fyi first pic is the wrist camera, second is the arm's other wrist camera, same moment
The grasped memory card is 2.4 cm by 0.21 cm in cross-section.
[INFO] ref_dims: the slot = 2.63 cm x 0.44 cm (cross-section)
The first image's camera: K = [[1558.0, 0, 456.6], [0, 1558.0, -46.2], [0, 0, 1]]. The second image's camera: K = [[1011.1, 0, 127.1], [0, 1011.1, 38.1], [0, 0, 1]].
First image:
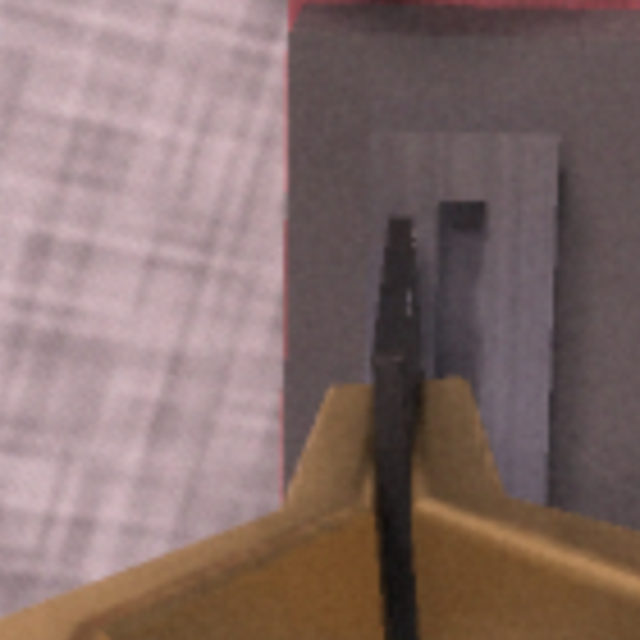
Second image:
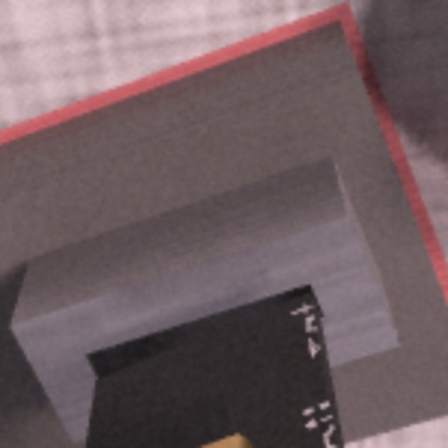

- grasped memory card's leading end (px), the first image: (410, 351)
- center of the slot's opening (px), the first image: (458, 340)
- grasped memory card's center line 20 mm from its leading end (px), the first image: (404, 453)
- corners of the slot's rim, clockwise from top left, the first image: (437, 200), (486, 201), (478, 477), (430, 476)
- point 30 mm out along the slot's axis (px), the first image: (465, 496)
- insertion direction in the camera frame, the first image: [-0.02, -0.13, 0.99]
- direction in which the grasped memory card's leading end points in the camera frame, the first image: [-0.01, -0.12, 0.99]
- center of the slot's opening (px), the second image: (202, 335)
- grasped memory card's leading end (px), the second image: (204, 344)
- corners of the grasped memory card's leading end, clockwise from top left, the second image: (95, 378), (309, 291), (318, 307), (105, 394)
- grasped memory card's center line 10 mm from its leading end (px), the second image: (204, 411)
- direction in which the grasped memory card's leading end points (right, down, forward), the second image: [0.07, -0.33, 0.94]
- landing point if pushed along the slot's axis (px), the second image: (204, 298)
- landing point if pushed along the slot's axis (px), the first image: (411, 318)
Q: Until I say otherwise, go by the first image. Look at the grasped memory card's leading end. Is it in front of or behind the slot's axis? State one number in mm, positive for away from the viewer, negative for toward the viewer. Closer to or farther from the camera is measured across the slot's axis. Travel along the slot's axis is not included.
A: -2
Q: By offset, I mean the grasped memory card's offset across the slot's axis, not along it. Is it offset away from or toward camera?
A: Toward
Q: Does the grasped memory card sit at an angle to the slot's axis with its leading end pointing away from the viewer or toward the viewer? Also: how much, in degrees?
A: 0°
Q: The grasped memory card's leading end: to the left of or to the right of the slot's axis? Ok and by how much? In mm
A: 4 mm left
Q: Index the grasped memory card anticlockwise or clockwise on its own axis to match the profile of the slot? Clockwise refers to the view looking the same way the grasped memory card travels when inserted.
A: clockwise
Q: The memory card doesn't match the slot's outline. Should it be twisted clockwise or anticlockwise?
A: clockwise
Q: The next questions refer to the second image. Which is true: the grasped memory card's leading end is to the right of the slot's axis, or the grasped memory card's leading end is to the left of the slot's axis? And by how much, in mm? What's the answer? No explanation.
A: 0 mm
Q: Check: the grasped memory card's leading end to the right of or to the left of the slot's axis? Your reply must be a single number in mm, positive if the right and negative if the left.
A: 0
